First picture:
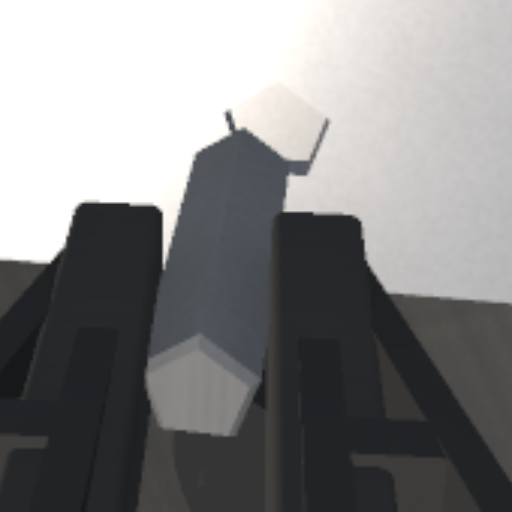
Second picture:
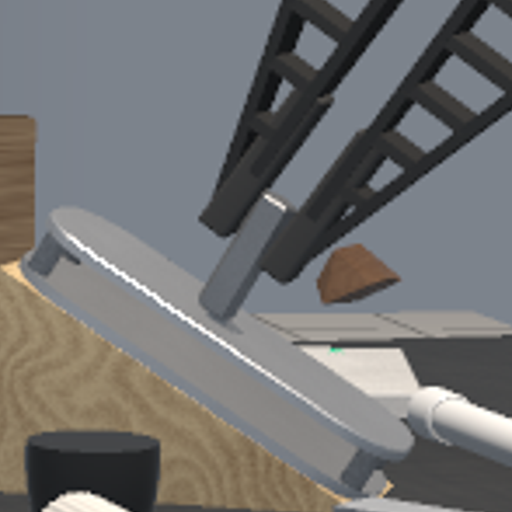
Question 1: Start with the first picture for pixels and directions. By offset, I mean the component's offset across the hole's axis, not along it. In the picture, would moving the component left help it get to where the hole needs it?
No

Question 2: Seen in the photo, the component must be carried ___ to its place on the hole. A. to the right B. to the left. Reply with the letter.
A

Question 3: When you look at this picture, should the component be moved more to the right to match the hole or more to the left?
right

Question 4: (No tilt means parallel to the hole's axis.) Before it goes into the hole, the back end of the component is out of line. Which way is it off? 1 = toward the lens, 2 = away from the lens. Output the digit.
2

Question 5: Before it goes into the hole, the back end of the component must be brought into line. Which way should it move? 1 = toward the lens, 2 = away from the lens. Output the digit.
1

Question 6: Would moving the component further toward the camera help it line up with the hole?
Yes

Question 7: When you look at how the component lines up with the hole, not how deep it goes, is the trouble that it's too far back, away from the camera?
Yes
